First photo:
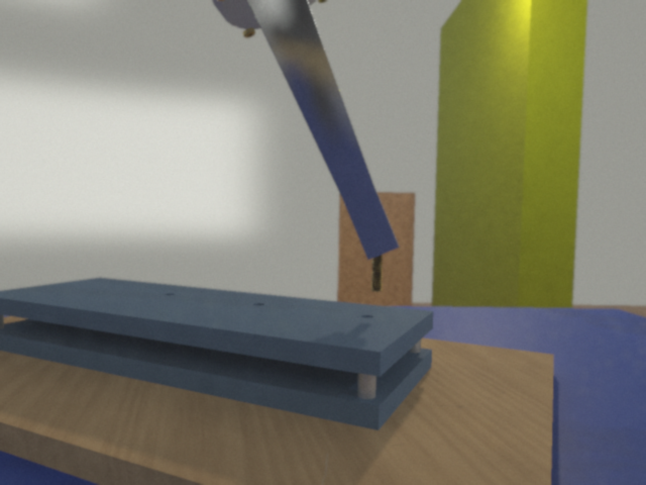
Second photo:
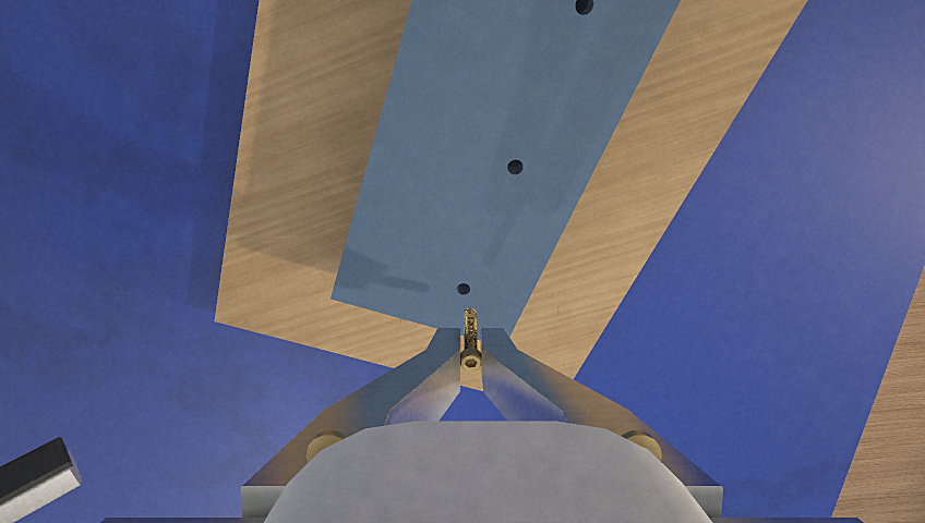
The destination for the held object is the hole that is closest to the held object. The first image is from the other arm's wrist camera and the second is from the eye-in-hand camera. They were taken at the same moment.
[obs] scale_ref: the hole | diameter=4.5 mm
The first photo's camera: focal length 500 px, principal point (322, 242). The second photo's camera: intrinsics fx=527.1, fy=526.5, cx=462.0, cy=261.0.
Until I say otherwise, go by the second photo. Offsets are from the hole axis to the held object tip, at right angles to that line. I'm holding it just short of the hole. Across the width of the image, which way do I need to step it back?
To the left.
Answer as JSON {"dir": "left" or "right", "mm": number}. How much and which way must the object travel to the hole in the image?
{"dir": "left", "mm": 2.0}
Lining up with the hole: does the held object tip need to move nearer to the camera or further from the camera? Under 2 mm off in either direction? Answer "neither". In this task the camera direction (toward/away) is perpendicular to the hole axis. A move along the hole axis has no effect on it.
Nearer
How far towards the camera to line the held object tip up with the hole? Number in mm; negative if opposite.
3.1
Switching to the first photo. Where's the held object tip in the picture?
(376, 290)
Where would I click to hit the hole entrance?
(367, 316)
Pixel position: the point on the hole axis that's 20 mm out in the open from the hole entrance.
(368, 259)
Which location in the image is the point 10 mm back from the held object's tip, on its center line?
(377, 262)
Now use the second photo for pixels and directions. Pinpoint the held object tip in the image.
(469, 312)
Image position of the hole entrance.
(463, 289)
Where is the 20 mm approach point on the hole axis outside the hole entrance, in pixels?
(463, 327)
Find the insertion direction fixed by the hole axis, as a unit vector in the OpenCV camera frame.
[0.00, -0.51, 0.86]
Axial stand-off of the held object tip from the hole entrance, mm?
8.8 mm
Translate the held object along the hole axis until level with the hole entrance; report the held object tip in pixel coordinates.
(469, 296)
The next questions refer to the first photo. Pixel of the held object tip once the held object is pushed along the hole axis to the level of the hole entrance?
(375, 315)
